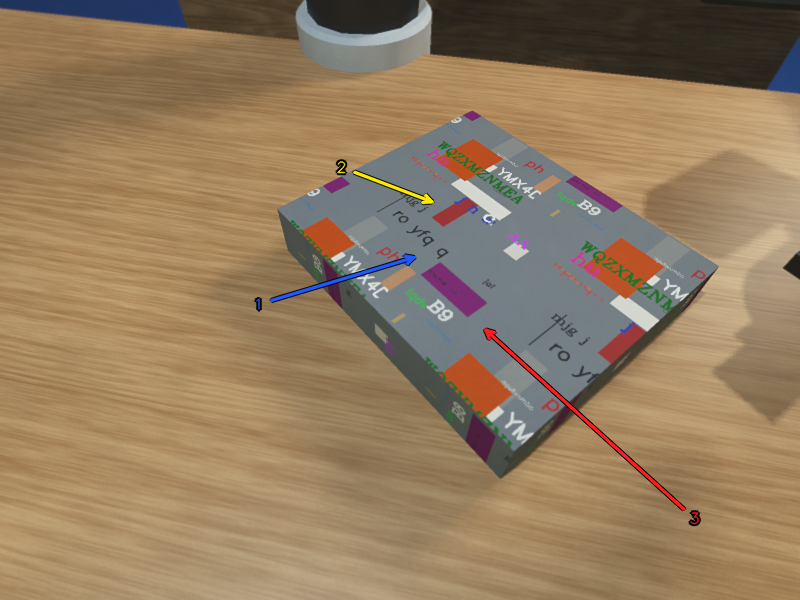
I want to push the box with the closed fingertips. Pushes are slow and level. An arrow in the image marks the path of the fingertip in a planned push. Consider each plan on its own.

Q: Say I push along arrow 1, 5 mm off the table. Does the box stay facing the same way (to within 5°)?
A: No

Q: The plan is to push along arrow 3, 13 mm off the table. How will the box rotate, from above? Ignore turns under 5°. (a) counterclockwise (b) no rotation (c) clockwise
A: c
